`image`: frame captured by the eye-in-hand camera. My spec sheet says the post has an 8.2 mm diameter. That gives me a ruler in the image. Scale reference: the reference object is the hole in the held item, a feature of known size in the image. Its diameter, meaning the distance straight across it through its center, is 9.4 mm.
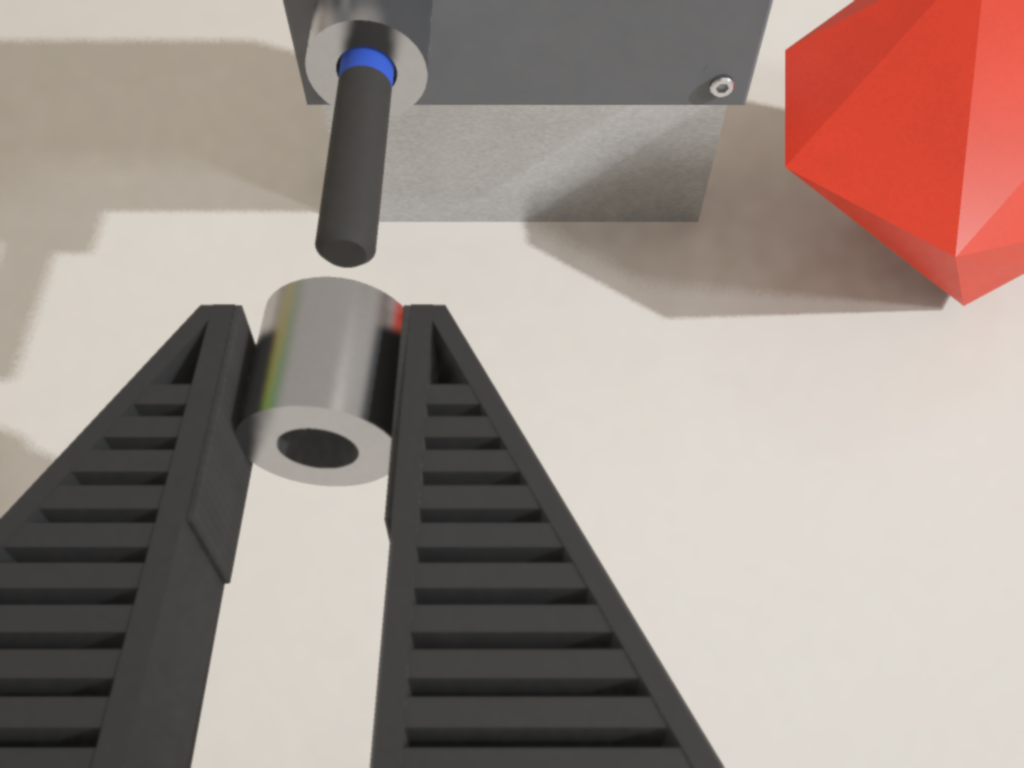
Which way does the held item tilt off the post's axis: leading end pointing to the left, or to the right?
Right
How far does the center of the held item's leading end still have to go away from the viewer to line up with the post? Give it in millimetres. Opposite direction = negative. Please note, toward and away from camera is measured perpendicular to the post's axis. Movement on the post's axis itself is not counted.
2
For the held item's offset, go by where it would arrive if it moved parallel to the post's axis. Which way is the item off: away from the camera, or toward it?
toward
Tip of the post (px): [344, 254]
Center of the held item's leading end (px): [340, 323]
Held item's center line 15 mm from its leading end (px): [322, 425]
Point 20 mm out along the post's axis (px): [329, 380]
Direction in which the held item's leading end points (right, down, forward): [0.04, -0.83, 0.55]
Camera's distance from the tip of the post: 12.9 cm
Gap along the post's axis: 12 mm
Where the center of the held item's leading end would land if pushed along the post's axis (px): [349, 246]
